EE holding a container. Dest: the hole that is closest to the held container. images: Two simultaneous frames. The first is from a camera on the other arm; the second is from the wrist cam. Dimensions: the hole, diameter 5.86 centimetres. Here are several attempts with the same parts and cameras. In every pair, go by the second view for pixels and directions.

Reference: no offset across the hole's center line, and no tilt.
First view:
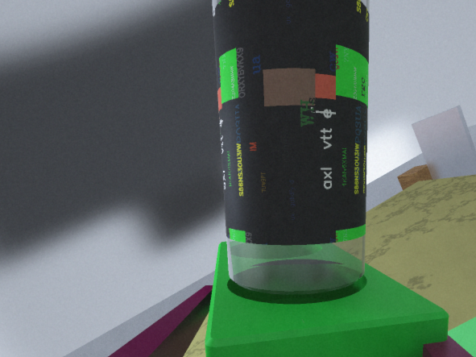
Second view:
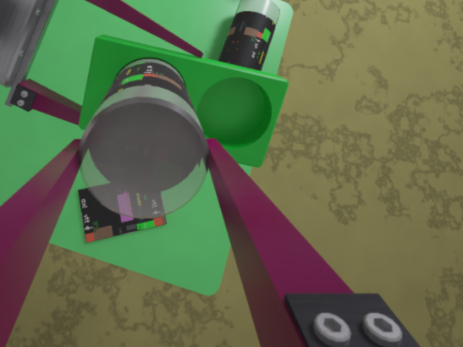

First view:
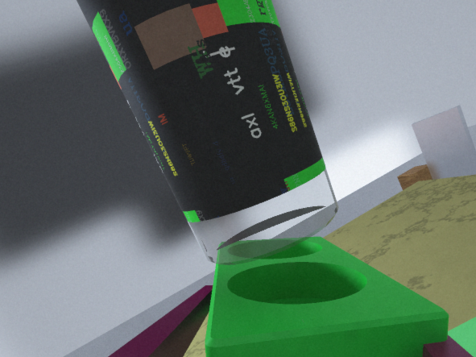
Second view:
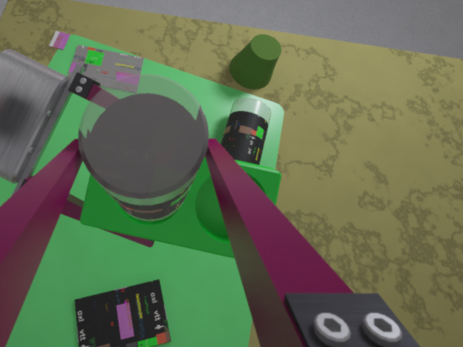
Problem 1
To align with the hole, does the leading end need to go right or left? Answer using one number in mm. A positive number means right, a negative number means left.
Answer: -1.9
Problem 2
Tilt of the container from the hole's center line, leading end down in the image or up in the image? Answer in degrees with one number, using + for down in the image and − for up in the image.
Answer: 21
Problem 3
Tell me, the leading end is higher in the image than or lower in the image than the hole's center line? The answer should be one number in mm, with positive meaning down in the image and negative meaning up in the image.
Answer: -9.3
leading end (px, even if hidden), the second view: (150, 181)

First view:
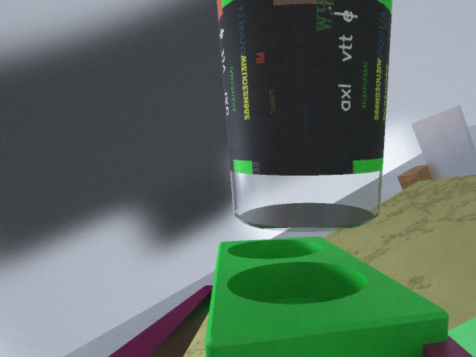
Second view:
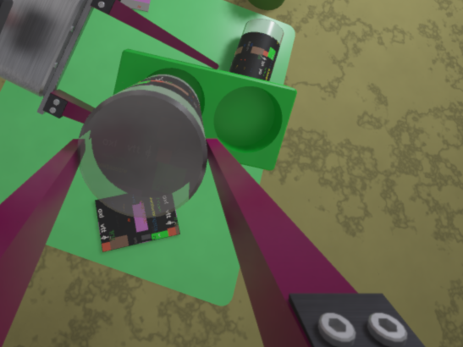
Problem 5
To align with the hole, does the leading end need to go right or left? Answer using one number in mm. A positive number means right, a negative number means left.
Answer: 6.7
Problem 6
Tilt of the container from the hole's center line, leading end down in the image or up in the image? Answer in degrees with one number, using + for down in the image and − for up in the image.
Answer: 3
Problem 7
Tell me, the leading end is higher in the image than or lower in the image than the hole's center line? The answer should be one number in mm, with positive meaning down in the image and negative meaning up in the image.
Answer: 1.7
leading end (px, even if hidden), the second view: (163, 111)

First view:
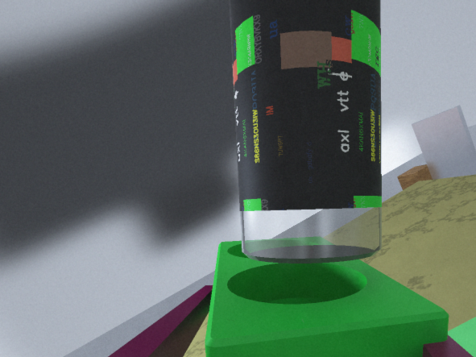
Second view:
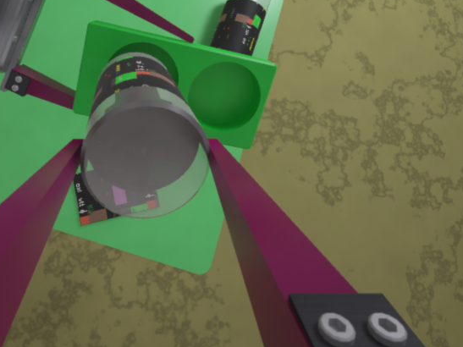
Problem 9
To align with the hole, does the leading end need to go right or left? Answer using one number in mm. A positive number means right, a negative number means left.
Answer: 4.8
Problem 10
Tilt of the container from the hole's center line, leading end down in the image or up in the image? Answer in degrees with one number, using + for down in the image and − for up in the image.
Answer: -1
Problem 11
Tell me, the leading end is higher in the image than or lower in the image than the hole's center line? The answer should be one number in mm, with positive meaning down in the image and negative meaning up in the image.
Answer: 4.6
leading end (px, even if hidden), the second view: (135, 88)
